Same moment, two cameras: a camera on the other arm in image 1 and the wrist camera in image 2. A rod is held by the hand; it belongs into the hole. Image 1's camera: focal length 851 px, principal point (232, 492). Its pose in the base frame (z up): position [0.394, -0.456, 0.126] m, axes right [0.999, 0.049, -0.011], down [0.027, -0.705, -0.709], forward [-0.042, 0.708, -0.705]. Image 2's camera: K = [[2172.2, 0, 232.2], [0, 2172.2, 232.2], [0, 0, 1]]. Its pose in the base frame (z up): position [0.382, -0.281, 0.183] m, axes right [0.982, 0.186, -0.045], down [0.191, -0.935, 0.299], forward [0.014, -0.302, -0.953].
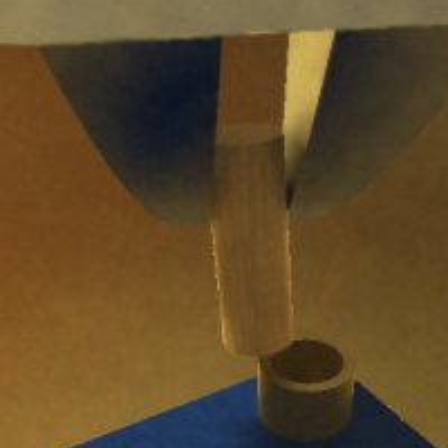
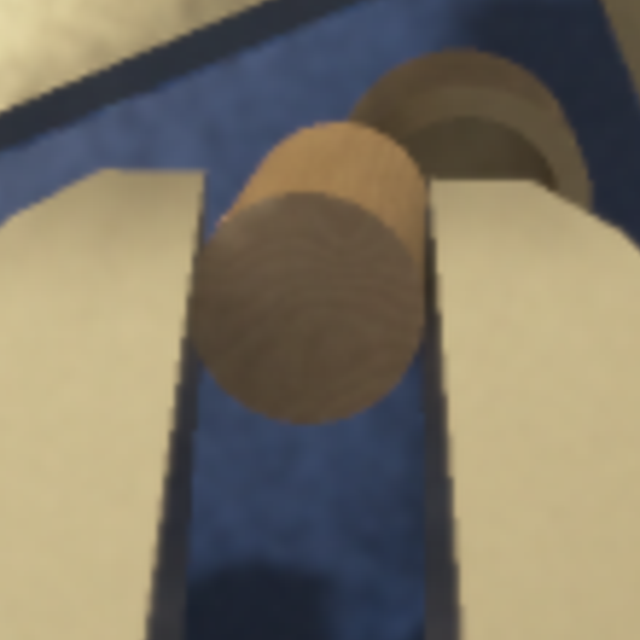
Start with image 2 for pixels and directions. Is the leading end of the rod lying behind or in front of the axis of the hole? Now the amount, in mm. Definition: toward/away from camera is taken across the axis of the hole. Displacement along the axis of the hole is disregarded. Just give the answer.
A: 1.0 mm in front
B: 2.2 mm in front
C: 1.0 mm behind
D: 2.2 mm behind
B

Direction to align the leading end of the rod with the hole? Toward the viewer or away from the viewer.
away

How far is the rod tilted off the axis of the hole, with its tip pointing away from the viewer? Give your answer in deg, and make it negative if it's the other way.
9

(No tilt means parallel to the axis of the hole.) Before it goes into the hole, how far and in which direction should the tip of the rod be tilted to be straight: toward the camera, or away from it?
9° toward the camera

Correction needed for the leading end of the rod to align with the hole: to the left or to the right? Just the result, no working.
right

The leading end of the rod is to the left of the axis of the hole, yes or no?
yes

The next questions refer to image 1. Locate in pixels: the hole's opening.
(307, 361)

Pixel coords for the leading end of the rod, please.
(258, 339)

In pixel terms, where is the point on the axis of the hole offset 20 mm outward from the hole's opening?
(313, 266)

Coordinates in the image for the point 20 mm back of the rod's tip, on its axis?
(250, 233)

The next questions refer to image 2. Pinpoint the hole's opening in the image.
(464, 209)

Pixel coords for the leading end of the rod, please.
(338, 213)

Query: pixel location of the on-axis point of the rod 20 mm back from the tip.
(322, 260)

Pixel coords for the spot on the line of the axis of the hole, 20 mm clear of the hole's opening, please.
(482, 298)

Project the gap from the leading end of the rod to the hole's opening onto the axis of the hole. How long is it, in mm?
5.1 mm

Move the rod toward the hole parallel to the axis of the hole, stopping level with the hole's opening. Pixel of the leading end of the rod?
(338, 193)

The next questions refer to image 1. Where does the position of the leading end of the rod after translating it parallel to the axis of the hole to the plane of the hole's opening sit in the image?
(257, 362)

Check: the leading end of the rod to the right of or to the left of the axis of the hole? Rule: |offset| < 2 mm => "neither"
left

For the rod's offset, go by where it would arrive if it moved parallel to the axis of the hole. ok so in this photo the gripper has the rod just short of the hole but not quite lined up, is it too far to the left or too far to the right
too far to the left

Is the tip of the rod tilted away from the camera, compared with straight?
No
